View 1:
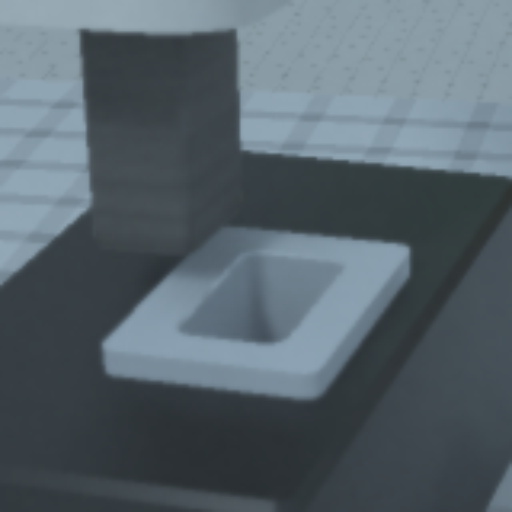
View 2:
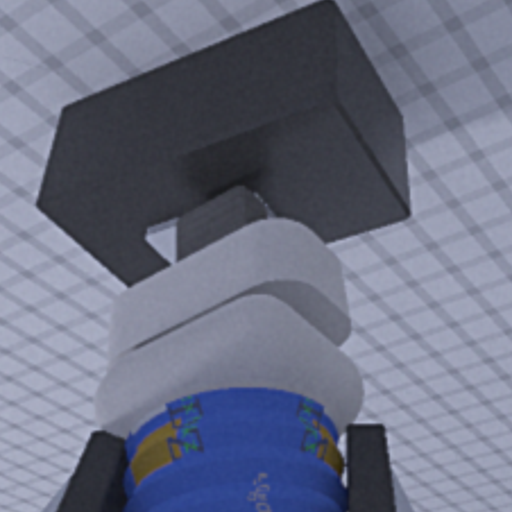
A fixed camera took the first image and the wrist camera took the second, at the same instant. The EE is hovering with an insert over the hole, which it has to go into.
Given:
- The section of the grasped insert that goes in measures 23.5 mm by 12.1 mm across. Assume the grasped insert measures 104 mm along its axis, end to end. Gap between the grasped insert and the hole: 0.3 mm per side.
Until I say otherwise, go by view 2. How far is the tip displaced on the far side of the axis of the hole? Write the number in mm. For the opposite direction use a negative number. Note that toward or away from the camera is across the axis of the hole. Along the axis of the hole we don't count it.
-17.2

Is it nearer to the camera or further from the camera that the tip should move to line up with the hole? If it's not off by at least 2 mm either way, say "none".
further

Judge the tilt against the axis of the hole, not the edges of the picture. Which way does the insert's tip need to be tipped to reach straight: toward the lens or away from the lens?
Toward the lens, by 4°.

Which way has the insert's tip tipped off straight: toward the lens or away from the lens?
Away from the lens, by 4°.

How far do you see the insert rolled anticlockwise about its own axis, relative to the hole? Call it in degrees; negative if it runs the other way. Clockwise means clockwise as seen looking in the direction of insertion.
6

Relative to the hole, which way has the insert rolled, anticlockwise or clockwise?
anticlockwise

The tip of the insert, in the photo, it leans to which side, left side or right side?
left

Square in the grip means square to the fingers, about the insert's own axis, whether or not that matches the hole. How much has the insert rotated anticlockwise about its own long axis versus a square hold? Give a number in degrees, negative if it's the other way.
31

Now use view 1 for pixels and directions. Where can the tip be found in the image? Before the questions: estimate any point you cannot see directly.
(171, 228)

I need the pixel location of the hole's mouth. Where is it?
(263, 294)

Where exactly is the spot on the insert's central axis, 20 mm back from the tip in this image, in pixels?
(162, 51)

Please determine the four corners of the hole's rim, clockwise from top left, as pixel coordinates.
(248, 249), (348, 260), (280, 344), (172, 331)

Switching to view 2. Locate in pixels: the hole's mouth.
(221, 244)

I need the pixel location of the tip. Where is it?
(220, 213)

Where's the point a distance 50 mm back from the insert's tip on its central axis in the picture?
(229, 369)

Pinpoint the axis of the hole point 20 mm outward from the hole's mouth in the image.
(215, 301)

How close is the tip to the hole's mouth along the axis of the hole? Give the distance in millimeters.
3.0 mm

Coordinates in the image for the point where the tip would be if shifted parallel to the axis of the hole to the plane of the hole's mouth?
(221, 205)

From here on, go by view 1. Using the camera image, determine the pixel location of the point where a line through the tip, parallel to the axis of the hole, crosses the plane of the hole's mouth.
(173, 251)

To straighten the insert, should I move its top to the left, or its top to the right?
Top to the left
